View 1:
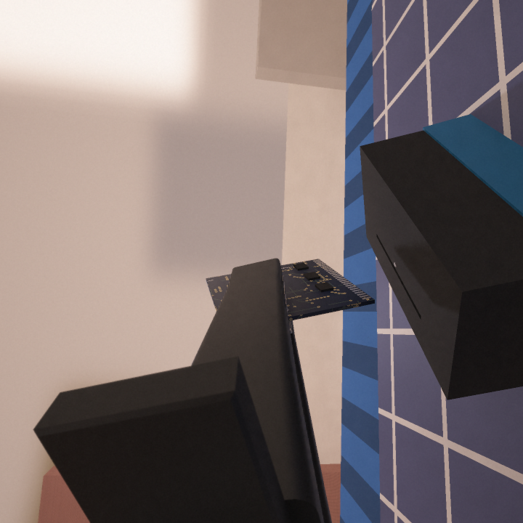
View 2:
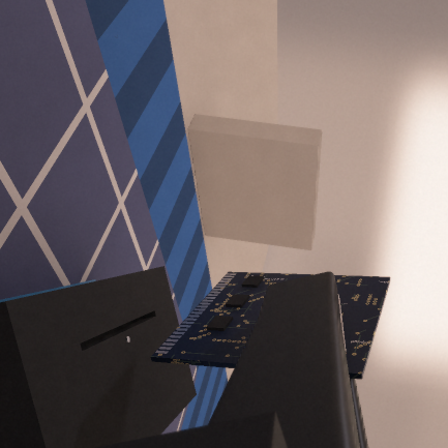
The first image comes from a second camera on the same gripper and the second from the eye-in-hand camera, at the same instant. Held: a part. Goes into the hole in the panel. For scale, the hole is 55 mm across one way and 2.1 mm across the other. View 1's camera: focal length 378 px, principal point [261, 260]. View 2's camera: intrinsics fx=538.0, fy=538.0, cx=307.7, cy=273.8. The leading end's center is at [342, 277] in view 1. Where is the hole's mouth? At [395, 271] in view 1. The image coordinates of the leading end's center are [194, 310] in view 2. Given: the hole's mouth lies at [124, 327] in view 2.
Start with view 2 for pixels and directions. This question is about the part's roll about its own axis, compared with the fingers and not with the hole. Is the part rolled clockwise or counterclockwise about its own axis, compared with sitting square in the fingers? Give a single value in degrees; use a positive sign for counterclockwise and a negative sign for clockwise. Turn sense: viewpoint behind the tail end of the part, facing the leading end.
1
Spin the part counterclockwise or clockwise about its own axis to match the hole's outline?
Clockwise
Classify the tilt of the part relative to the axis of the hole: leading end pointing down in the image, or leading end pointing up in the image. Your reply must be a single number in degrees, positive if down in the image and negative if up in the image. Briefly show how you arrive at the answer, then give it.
Leading end at [194, 310]
50 mm back along its center line: [349, 318]
If it were straight, that would be at [349, 275]
The difference has a component of 41.0 px down in the image
At about 3.34 px/mm, that's 41.0 / 3.34 = 12.3 mm
Its tail end leans asin(12.3 / 50) = 14° that way, so its leading end points up in the image
Final answer: -14
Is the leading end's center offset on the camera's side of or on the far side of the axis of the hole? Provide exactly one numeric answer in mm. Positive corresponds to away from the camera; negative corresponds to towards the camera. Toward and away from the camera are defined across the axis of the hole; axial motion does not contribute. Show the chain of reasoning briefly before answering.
View 2: leading end at [194, 310], hole at [124, 327]
View 1: leading end at [342, 277], hole at [395, 271]
Let g be the gap along the axis, d the offset away from view 2's camera, and s the offset downward in view 2
s ≈ -0.4 mm
In view 2 it looks 21.7 mm out along the axis: 0.91 g + 0.42 d = 21.7
In view 1 it looks -2.1 mm across the axis (down is positive): -0.76 d - 0.65 s = -2.1
Solving: g = 22.4 mm, d = 3.1 mm
Final answer: 3.1
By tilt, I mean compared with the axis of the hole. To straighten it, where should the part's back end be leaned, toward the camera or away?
It should be leaned away from the camera.
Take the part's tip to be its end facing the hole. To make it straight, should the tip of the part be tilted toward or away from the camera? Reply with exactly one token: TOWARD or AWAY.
TOWARD
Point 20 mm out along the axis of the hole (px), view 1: [350, 281]
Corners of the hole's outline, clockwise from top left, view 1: [376, 233], [420, 315], [420, 319], [376, 237]
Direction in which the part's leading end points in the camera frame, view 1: [0.96, -0.16, 0.21]
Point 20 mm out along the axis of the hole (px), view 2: [184, 314]
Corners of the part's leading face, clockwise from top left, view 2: [227, 272], [227, 276], [152, 360], [151, 355]
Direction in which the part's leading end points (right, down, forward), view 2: [-0.96, -0.03, 0.27]
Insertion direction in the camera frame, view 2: [-0.97, 0.22, 0.09]
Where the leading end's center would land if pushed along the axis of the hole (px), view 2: [128, 325]
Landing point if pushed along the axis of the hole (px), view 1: [393, 266]
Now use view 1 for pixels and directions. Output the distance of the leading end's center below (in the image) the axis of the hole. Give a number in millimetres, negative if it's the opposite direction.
-2.1
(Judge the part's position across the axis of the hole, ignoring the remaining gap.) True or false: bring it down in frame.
True
